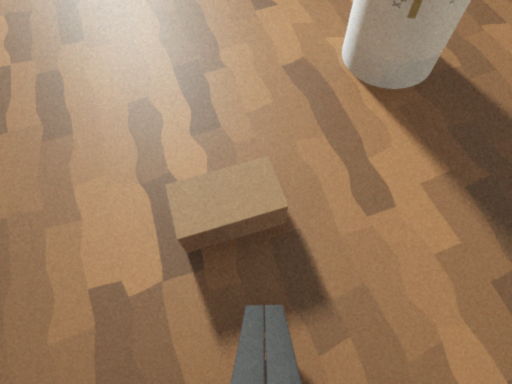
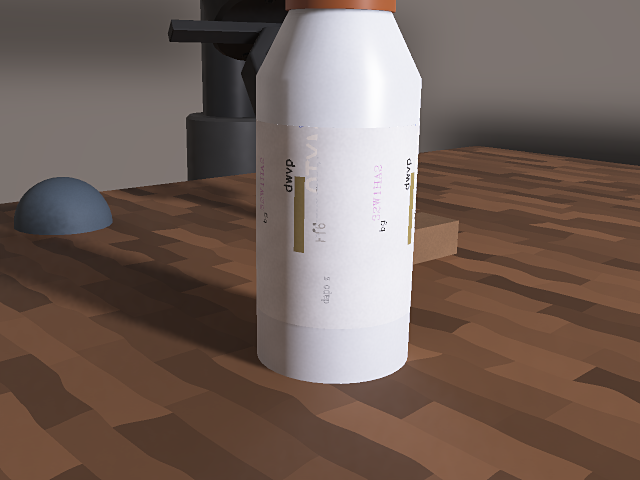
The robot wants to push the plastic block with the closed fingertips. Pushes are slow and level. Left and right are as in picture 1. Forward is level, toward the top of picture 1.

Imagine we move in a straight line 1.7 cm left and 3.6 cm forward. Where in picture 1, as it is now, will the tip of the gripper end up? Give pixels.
(215, 216)

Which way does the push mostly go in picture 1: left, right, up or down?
up

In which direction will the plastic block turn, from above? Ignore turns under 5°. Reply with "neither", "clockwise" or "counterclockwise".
clockwise

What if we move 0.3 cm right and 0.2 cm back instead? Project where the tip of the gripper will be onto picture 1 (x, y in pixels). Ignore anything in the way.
(274, 333)
